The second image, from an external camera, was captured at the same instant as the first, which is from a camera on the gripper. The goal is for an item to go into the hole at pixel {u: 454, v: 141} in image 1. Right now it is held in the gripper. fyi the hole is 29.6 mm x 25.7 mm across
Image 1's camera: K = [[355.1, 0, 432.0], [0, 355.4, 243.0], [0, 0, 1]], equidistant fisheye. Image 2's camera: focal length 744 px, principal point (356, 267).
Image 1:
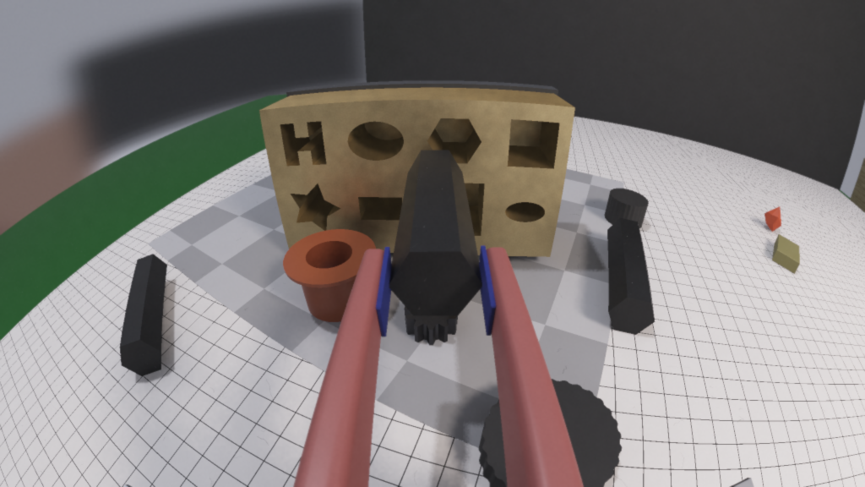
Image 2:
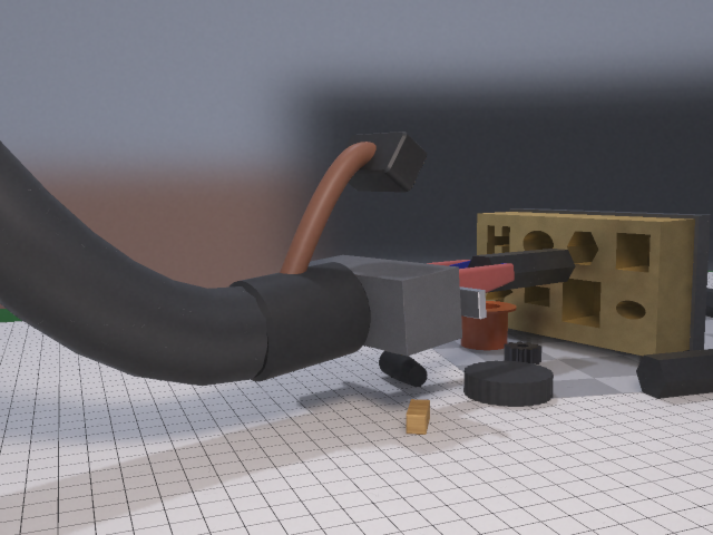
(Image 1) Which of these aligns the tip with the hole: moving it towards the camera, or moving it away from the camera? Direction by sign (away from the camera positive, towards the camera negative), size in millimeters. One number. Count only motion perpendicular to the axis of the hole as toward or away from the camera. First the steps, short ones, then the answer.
Image 1: tip at (435, 172), hole at (454, 141)
Image 2: tip at (559, 264), hole at (582, 248)
Let g be the gap along the axis, d the offset away from image 1's camera, and s the offset to the right in image 1
s ≈ -8.9 mm
In image 1 it looks 16.3 mm out along the axis: 0.29 g + 0.95 d + 0.08 s = 16.3
In image 2 it looks 17.9 mm out along the axis: 0.6 g + 0.18 d - 0.78 s = 17.9
Solving: g = 14.2 mm, d = 13.6 mm
Final answer: -13.6

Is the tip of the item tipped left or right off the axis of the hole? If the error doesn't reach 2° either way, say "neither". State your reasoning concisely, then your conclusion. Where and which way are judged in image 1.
Tip at (435, 172)
50 mm back along its center line: (435, 218)
If it were straight, that would be at (428, 219)
The difference has a component of 6.7 px right
At about 2.52 px/mm, that's 6.7 / 2.52 = 2.7 mm
Its rear end leans asin(2.7 / 50) = 3° that way, so its tip points left
Final answer: Left

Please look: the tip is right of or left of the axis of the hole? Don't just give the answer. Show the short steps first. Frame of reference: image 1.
Tip at (435, 172), hole at (454, 141)
Gap along the axis ≈ 14.3 mm
Pushed straight in, it lands at (436, 162)
Its miss has a component of 16.2 px left
Scale that way ≈ 1.82 px/mm
Offset = 16.2 / 1.82 = 8.9 mm
Final answer: Left
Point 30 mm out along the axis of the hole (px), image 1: (454, 159)
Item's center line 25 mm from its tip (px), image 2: (539, 267)
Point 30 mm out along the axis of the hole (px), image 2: (557, 250)
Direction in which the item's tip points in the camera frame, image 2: [0.77, -0.07, 0.63]
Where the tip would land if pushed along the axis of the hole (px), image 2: (571, 263)

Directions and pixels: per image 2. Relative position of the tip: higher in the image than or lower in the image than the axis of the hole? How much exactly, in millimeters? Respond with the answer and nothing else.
11.0 mm lower

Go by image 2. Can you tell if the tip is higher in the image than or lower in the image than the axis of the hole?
Lower
